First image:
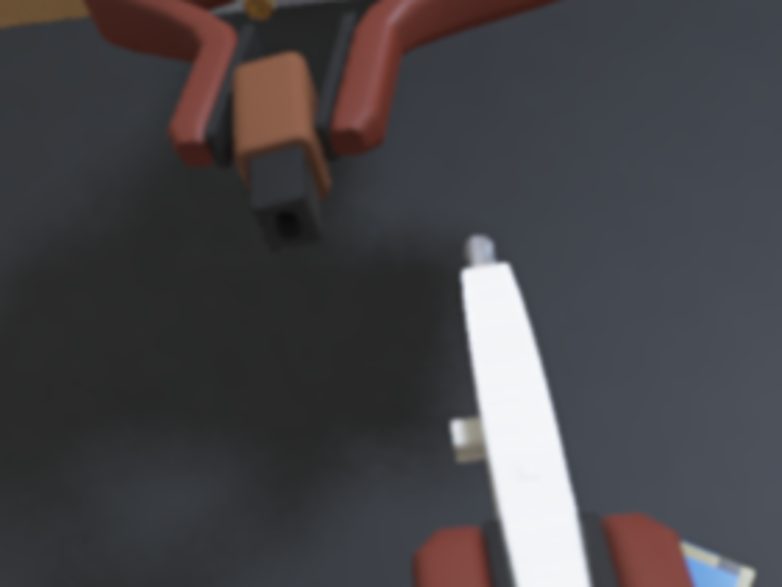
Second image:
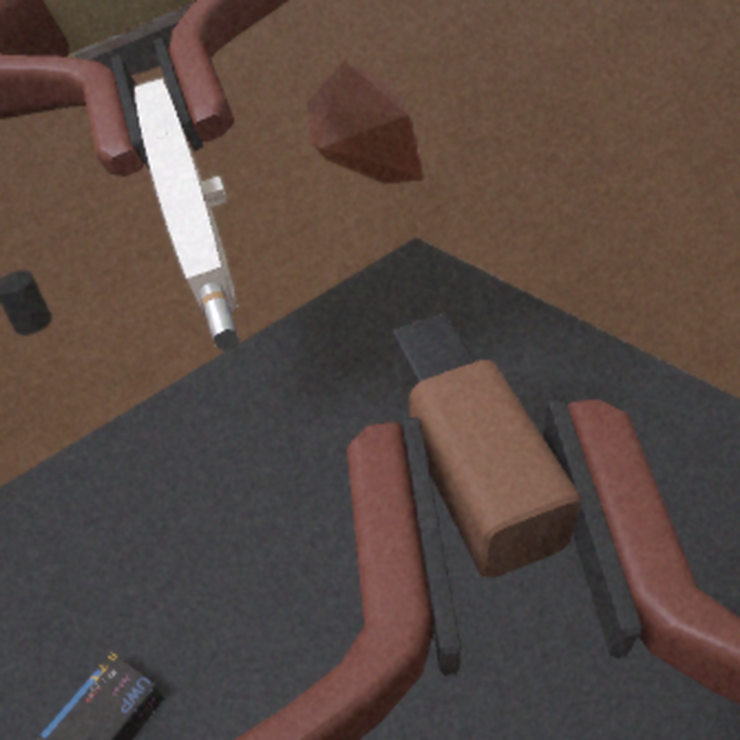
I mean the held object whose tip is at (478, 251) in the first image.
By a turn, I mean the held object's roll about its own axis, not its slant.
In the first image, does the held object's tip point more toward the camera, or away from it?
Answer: away
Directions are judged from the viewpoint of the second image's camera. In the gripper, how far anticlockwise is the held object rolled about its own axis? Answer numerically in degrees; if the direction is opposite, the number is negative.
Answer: -5
